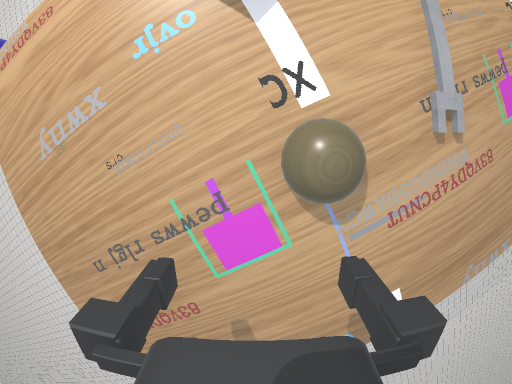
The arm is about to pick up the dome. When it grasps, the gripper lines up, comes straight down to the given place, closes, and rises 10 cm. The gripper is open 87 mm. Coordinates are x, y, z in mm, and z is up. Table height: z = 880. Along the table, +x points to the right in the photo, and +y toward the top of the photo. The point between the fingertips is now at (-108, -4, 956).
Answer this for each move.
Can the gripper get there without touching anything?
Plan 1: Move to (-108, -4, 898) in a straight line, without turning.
Yes
